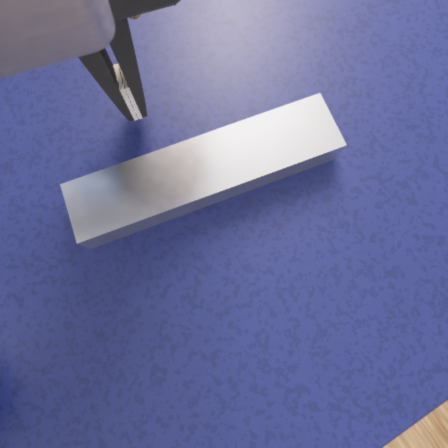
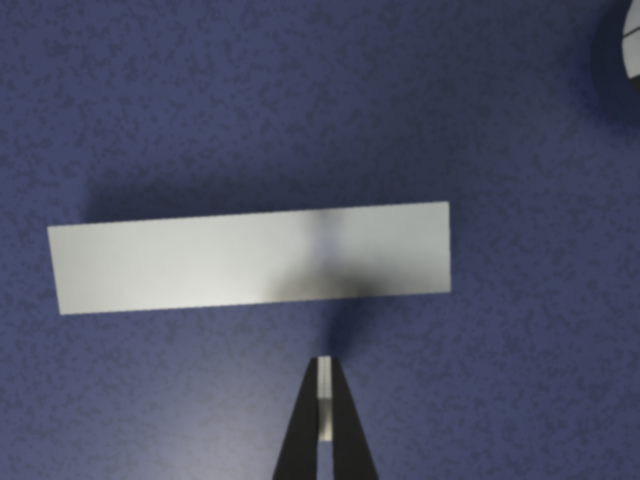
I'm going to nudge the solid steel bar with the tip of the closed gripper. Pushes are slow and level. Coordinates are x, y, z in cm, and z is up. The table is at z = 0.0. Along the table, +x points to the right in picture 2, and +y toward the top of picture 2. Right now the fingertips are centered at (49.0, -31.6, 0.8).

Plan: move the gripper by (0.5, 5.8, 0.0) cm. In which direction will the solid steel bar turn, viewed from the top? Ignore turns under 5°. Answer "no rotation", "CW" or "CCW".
CCW

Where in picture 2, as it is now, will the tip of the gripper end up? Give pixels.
(337, 242)
